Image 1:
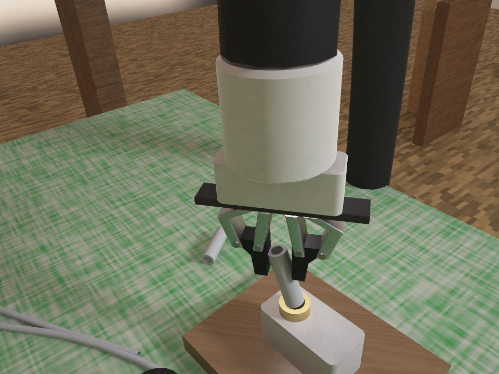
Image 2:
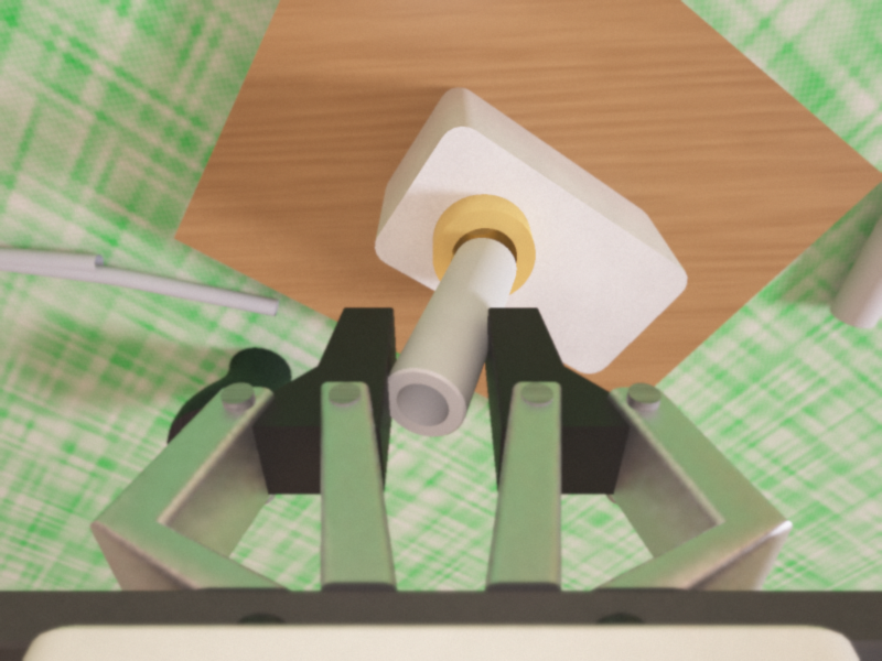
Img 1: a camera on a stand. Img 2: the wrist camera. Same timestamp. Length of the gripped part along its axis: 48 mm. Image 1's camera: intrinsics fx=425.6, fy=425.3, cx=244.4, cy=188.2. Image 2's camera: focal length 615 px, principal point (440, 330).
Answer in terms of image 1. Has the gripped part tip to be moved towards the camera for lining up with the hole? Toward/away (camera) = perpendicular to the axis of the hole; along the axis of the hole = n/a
No
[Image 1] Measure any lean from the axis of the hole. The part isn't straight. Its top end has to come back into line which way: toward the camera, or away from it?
toward
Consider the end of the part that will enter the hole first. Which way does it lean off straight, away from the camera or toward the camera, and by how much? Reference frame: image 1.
Toward the camera, 3°
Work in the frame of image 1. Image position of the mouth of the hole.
(294, 301)
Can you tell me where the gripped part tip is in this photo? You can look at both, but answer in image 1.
(294, 300)
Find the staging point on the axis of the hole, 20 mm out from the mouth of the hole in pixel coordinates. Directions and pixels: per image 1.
(295, 282)
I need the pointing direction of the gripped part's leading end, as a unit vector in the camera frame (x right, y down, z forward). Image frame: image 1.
[0.31, 0.83, 0.46]
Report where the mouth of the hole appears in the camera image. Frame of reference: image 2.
(484, 258)
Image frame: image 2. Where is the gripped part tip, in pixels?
(484, 267)
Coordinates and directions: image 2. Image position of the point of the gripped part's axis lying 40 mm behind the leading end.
(436, 374)
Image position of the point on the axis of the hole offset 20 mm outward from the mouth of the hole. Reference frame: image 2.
(489, 305)
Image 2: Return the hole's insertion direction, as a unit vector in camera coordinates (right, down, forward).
[0.00, -0.57, 0.82]
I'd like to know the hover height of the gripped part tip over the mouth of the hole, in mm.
2.0 mm
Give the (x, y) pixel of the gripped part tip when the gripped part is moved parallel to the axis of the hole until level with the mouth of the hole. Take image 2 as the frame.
(484, 262)
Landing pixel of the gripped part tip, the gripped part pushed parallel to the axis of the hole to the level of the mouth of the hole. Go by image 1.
(294, 302)
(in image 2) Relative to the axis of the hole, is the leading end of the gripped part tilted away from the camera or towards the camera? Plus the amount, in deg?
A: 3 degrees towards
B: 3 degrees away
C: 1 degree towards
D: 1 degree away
B
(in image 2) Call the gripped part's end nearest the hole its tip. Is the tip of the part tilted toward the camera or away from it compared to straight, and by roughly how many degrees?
Away from the camera, 3°
